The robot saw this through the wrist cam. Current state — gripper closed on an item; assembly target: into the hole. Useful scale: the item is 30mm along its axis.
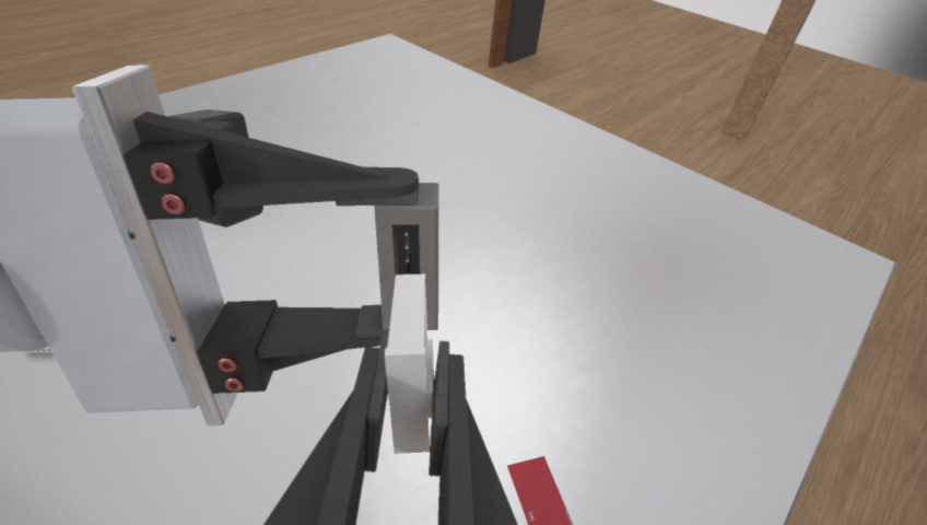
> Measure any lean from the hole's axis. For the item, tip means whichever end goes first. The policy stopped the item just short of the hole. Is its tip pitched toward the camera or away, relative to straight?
Its tip is pitched away from the camera.
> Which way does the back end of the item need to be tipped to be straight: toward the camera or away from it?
The back end needs to be tipped away from the camera.
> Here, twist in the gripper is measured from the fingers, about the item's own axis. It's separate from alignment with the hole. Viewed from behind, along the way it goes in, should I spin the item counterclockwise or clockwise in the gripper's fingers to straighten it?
clockwise
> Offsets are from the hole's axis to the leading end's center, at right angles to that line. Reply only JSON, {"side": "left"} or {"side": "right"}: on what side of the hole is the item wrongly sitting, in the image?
{"side": "right"}
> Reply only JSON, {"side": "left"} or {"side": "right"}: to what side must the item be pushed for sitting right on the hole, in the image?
{"side": "left"}
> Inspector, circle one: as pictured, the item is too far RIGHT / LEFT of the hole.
Right
